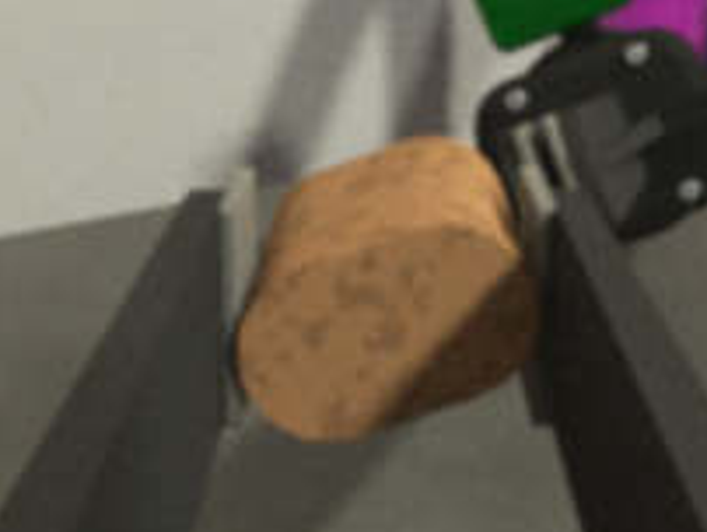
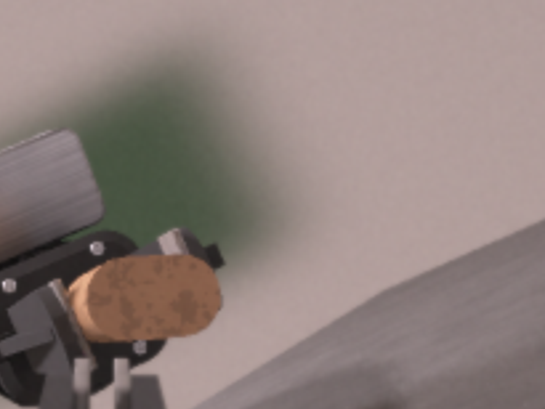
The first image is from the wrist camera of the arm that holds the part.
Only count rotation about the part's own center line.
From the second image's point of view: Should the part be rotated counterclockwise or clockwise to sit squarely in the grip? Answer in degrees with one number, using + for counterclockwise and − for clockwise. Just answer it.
19.6

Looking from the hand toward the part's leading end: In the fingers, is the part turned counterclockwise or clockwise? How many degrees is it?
19.6 deg counterclockwise

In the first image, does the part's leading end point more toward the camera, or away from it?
away

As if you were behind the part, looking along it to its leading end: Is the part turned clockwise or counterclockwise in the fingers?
counterclockwise

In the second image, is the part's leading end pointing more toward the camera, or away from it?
toward

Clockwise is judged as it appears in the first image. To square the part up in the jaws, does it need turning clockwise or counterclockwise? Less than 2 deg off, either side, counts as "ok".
clockwise
